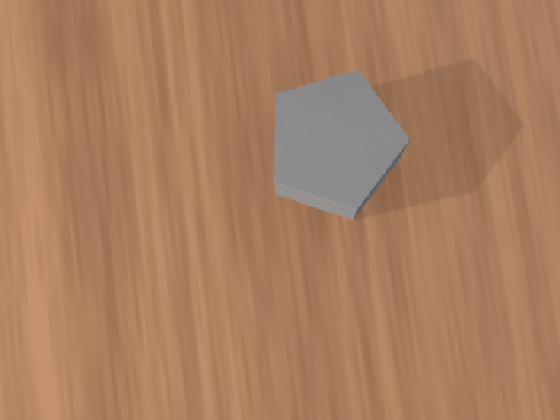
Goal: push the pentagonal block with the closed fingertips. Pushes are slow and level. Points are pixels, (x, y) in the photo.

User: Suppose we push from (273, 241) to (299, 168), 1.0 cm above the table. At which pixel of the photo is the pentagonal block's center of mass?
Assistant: (333, 146)

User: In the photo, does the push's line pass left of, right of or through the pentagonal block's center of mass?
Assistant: Left of it

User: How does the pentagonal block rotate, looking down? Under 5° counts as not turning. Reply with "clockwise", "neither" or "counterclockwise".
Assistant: clockwise
